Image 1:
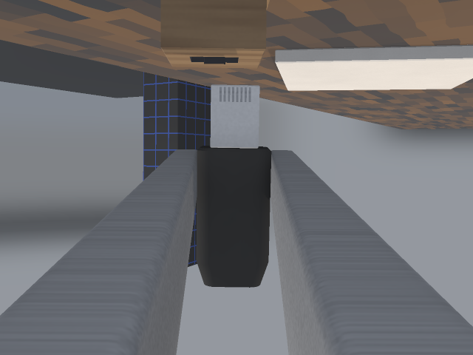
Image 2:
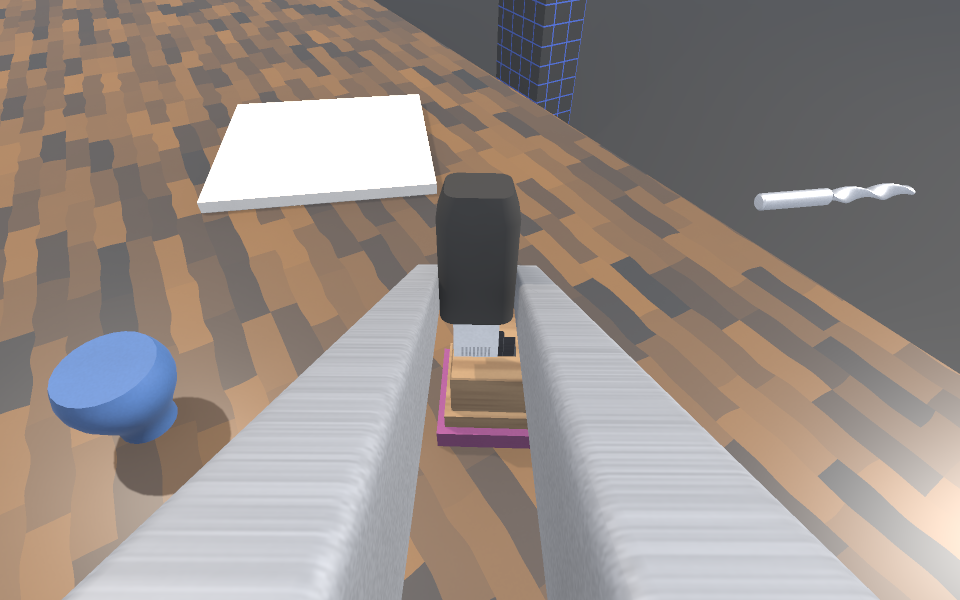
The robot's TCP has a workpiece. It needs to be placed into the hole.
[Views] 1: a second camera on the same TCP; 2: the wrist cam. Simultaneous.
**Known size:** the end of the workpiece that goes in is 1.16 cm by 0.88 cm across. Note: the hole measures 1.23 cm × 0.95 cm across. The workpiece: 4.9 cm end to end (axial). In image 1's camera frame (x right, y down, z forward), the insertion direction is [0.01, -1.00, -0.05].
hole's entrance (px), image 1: (214, 59)
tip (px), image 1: (235, 85)
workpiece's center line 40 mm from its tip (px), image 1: (232, 245)
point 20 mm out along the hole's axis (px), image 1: (213, 137)
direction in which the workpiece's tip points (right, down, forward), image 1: [0.02, -0.99, -0.12]
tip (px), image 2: (475, 348)
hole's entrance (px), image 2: (494, 346)
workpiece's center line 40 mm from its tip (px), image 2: (478, 222)
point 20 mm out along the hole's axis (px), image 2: (497, 297)
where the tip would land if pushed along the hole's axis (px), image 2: (475, 365)
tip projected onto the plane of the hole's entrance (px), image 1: (235, 54)

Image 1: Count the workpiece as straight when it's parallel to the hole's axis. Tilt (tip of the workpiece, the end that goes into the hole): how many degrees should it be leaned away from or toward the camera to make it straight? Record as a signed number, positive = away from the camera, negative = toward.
4°

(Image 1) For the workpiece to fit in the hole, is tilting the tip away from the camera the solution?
Yes

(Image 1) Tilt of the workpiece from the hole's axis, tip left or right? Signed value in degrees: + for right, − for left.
0

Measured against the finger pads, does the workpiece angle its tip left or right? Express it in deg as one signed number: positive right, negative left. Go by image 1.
0

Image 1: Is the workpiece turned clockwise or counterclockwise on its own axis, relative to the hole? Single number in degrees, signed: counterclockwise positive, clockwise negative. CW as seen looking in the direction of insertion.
1

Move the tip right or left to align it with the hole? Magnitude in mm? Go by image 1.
left, 5.3 mm

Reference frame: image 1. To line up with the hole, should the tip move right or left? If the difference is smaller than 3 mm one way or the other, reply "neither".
left

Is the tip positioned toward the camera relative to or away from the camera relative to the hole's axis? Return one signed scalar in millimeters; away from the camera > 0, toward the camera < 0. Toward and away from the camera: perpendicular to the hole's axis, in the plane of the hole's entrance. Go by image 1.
-7.2

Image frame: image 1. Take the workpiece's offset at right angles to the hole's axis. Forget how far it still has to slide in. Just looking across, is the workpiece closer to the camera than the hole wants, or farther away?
closer
